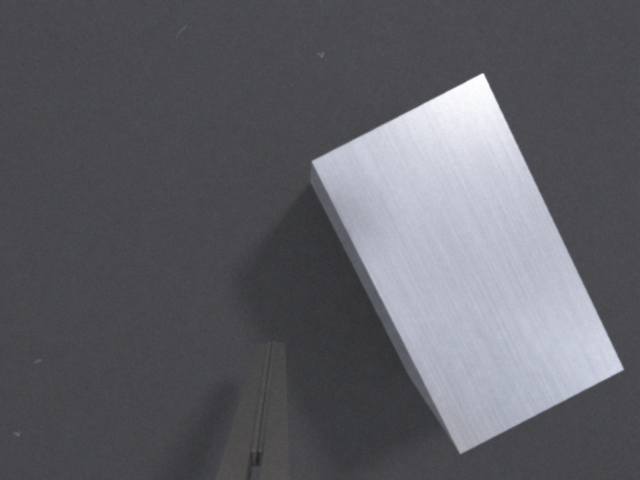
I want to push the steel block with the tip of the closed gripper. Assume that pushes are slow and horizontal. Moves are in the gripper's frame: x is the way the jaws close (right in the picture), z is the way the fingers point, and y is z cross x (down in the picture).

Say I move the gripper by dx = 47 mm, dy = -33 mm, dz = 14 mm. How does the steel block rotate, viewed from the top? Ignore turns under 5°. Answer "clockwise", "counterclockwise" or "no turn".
clockwise
